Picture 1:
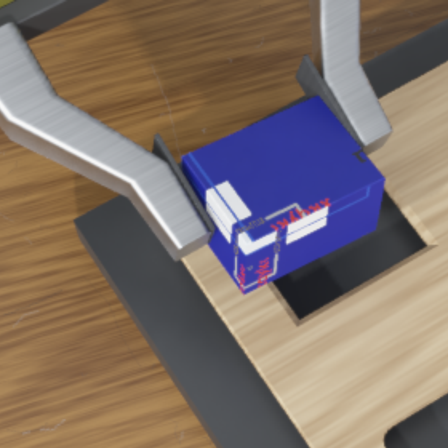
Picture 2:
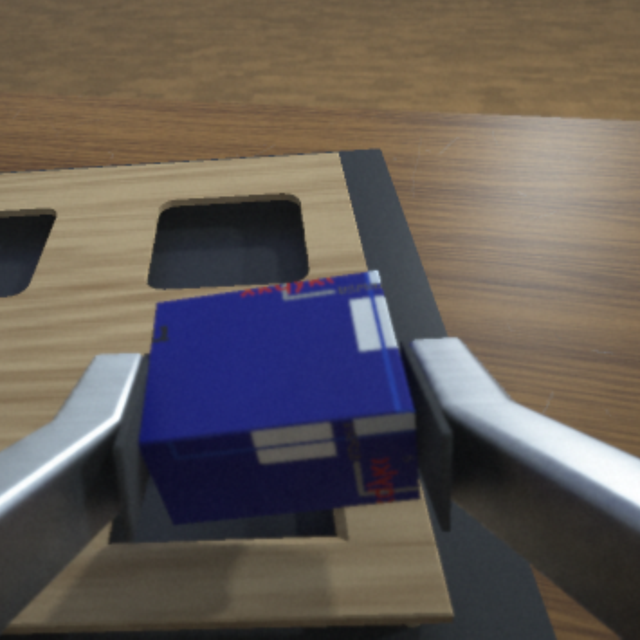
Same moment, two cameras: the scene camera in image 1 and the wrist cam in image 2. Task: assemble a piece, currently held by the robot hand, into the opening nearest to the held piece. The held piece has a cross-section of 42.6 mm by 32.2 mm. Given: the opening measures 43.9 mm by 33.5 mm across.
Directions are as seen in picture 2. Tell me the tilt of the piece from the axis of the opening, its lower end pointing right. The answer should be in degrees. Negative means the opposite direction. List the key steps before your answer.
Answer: Lower end at x=288, y=434
20 mm back along its center line: x=271, y=363
If it were straight, that would be at x=285, y=358
The difference has a component of 14.3 px left
At about 5.75 px/mm, that's 14.3 / 5.75 = 2.5 mm
Its back end leans asin(2.5 / 20) = 7° that way, so its lower end points right
So: 7

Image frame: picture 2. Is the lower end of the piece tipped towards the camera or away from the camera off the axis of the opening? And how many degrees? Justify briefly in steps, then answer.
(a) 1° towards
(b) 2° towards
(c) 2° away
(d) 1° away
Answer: If it were straight, the piece would be seen about 39° from end-on
It's seen about 37° from end-on
Its back end leans 39 - 37 = 2° towards the camera, so its lower end points away from the camera
So: c

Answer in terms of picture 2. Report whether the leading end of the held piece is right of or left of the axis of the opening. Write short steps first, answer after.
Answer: Lower end at x=288, y=434, opening at x=222, y=460
Gap along the axis ≈ 14.3 mm
Pushed straight in, it lands at x=291, y=481
Its miss has a component of 66.9 px right
Scale that way ≈ 4.87 px/mm
Offset = 66.9 / 4.87 = 13.7 mm
So: Right

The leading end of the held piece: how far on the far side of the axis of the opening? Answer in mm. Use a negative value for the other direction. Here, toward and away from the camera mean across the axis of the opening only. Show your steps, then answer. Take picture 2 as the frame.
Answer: Picture 2: lower end at x=288, y=434, opening at x=222, y=460
Picture 1: lower end at x=279, y=220, opening at x=332, y=236
Let g be the gap along the axis, d the offset away from picture 2's camera, and s the offset to the right in picture 2
s ≈ 13.7 mm
In picture 2 it looks 2.9 mm out along the axis: 0.6 g + 0.79 d - 0.06 s = 2.9
In picture 1 it looks 4.2 mm out along the axis: 0.49 g - 0.7 d - 0.52 s = 4.2
Solving: g = 14.3 mm, d = -6.2 mm
So: -6.2

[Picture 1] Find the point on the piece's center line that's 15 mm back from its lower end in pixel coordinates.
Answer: x=282, y=187

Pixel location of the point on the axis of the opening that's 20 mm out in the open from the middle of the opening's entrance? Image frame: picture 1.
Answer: x=333, y=200

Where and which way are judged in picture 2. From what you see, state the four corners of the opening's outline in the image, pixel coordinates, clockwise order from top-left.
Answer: x=128, y=402, x=319, y=394, x=337, y=532, x=105, y=540

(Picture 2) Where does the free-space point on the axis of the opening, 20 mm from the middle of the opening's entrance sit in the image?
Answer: x=213, y=394

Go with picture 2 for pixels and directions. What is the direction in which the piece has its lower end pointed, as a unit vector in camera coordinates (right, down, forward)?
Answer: [0.20, 0.80, 0.57]

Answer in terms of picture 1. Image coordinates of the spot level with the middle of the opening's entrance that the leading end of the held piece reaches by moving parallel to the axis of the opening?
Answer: x=280, y=245
